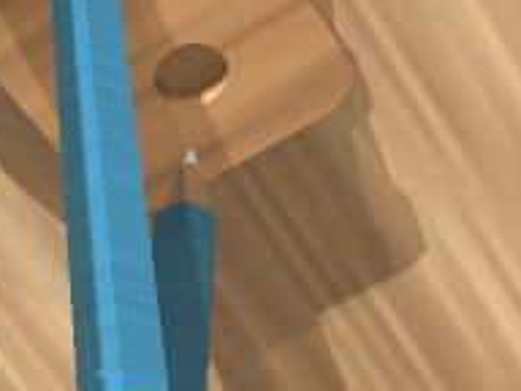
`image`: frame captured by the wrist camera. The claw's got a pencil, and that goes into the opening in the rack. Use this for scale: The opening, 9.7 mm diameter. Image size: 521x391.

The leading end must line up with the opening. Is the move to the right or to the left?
Right
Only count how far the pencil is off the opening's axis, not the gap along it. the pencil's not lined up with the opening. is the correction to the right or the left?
to the right
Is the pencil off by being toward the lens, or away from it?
Away from the lens, 9.8 mm.
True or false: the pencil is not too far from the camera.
False
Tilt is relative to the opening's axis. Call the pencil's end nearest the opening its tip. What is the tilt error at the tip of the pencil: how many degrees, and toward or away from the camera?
3° away from the camera
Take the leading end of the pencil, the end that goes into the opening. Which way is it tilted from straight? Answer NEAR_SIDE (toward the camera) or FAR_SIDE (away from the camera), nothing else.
FAR_SIDE
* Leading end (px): x=191, y=152
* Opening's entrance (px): x=191, y=75
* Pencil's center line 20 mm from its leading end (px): x=183, y=247
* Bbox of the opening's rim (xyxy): [154, 43, 228, 106]
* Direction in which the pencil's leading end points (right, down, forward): [0.12, -0.71, 0.70]
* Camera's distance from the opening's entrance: 20.4 cm
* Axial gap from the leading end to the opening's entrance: 3.2 mm
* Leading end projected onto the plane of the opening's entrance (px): x=188, y=137
